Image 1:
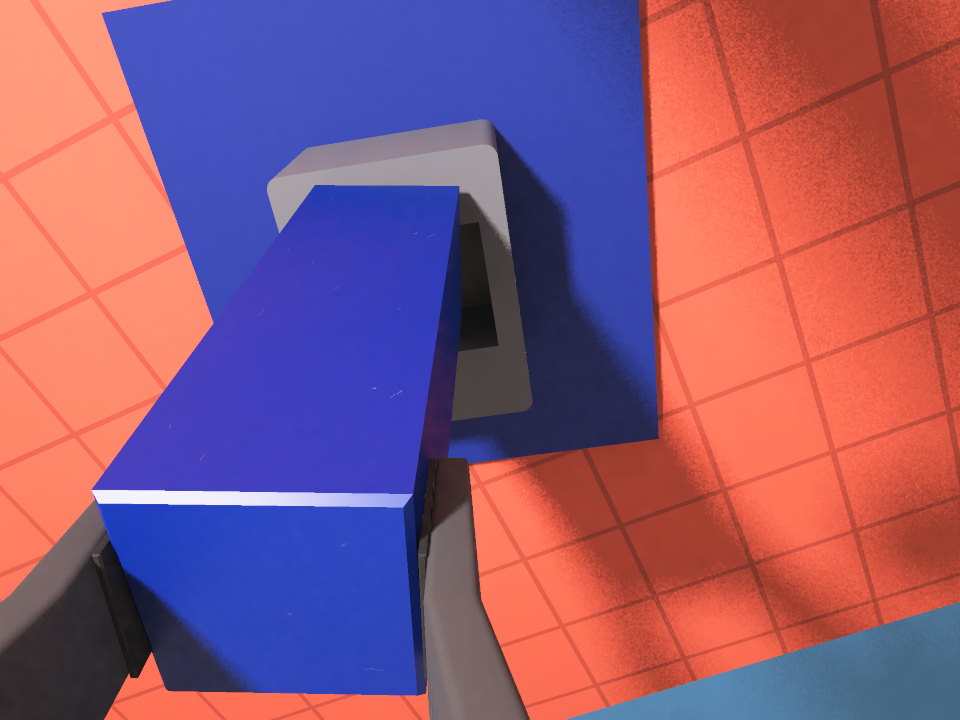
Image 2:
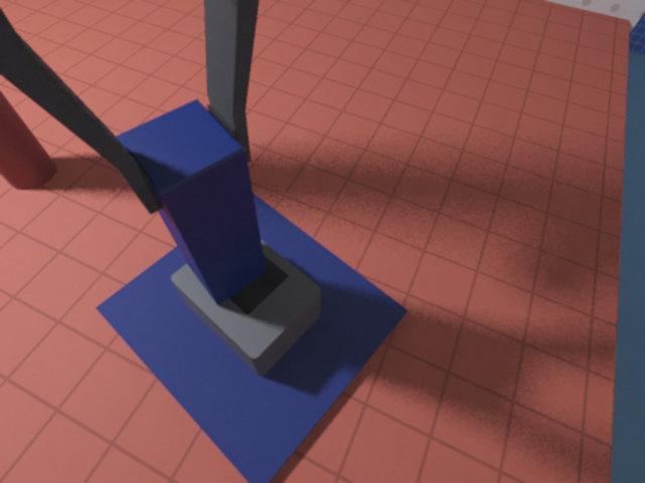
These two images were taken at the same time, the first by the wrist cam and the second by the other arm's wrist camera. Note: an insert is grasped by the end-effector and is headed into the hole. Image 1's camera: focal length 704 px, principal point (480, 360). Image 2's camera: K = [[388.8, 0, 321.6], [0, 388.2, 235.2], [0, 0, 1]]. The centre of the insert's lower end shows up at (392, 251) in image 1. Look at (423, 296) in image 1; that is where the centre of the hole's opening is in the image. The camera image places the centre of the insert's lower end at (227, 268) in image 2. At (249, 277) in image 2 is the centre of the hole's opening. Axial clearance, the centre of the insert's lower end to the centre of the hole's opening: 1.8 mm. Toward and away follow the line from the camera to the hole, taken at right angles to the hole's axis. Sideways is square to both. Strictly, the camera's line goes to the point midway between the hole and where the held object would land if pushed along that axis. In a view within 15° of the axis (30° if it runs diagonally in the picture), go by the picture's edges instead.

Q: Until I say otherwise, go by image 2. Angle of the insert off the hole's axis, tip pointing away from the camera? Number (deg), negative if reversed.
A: 4
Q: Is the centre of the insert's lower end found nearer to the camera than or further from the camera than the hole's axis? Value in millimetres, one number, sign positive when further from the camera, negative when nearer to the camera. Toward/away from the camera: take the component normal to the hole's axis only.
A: 11.8
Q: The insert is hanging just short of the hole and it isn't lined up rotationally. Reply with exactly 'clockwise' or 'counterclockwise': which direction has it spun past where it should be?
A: clockwise
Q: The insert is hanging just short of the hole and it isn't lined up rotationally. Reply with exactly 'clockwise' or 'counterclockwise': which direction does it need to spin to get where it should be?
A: counterclockwise
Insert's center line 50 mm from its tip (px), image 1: (366, 330)
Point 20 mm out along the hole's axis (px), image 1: (418, 322)
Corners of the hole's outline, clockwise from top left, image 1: (342, 242), (478, 222), (498, 345), (373, 363)
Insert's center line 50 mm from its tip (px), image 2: (214, 234)
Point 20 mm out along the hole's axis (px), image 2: (245, 264)
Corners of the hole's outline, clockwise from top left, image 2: (208, 279), (250, 243), (289, 276), (247, 315)
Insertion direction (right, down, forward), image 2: [-0.03, 0.56, 0.83]
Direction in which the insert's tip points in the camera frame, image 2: [-0.05, 0.50, 0.86]
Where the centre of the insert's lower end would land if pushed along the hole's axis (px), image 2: (227, 270)
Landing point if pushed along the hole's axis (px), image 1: (392, 249)
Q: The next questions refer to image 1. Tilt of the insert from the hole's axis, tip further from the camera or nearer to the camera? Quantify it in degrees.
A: Nearer, 4°
